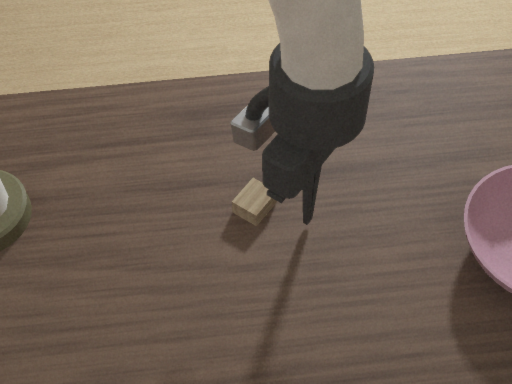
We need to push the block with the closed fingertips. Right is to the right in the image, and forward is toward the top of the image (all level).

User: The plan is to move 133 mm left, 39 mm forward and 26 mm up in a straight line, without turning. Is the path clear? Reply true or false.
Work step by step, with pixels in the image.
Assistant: Path of the gripper's tip: [307, 221] to [164, 172]
Height above the table: 5 mm to 31 mm
After 39 mm, a finger hits the block at [268, 200].
Answer: false
